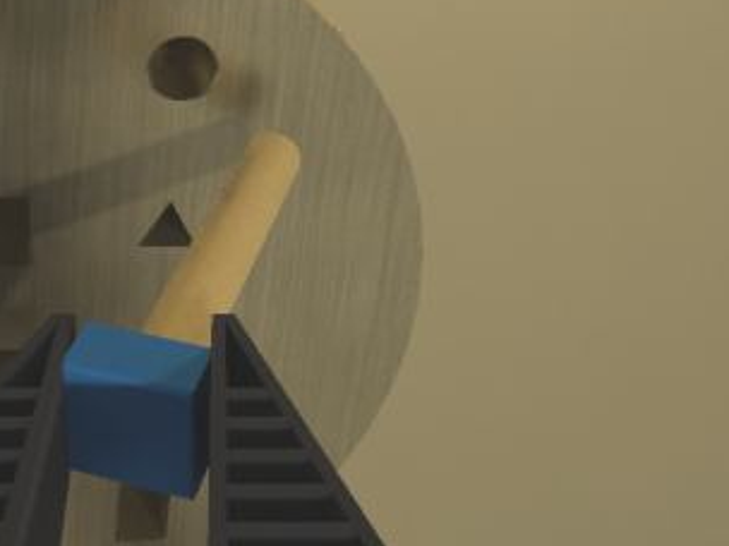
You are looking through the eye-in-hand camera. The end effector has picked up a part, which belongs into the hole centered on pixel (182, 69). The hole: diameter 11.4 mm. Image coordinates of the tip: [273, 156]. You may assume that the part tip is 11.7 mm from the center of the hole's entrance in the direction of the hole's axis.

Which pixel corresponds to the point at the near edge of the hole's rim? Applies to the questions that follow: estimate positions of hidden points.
[171, 40]
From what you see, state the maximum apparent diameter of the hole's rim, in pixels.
70
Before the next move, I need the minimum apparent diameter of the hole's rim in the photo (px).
63
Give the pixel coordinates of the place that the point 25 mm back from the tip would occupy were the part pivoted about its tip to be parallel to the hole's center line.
[309, 240]
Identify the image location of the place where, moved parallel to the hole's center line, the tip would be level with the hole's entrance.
[259, 124]
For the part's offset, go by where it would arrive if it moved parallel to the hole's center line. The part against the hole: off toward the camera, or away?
away
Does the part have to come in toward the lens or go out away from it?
in
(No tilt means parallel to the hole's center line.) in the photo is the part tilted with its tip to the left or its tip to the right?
right
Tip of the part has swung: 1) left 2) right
2
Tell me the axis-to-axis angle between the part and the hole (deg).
27
